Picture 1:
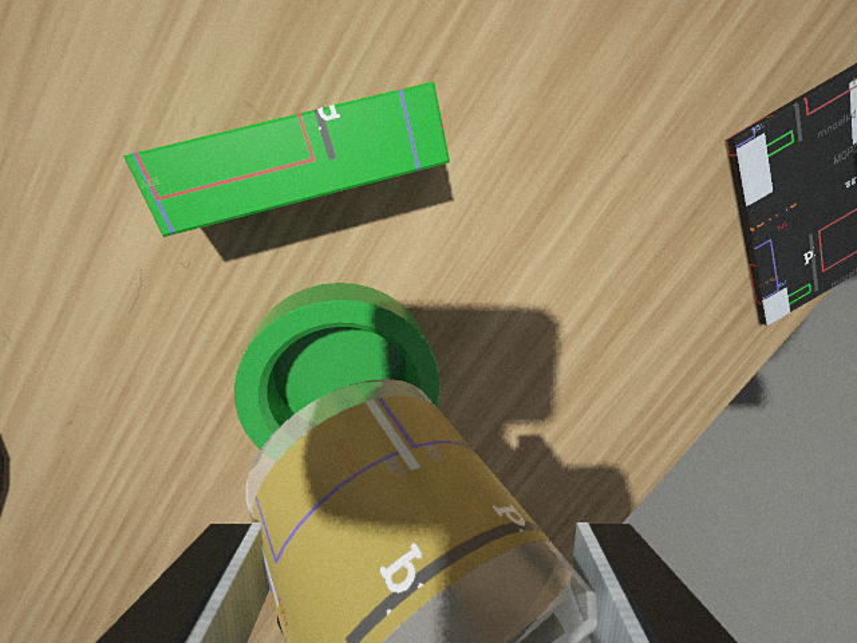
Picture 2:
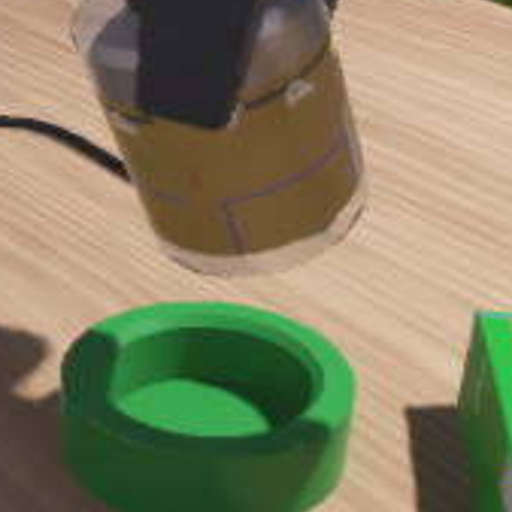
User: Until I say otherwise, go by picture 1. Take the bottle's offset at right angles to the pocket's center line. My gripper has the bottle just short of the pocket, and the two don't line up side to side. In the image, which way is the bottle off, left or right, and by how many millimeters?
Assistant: Right, 0.8 mm
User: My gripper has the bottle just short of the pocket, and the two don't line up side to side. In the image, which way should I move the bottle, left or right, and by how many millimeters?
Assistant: Left, 0.8 mm
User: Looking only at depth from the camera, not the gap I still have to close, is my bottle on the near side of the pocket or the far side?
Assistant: It's on the near side.
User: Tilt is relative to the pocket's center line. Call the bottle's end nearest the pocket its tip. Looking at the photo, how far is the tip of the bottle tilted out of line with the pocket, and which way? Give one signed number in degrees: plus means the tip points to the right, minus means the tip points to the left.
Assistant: -21.1°
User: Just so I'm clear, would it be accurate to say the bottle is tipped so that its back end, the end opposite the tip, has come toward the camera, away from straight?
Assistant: No
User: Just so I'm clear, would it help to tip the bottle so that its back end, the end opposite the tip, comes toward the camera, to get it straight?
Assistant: Yes
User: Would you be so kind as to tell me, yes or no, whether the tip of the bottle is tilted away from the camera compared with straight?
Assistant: No
